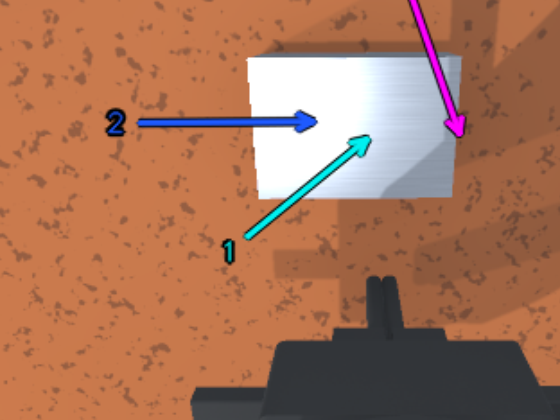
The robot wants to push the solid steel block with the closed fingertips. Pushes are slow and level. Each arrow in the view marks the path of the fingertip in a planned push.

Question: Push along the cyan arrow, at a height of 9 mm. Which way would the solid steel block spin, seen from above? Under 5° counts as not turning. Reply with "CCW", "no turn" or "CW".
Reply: no turn
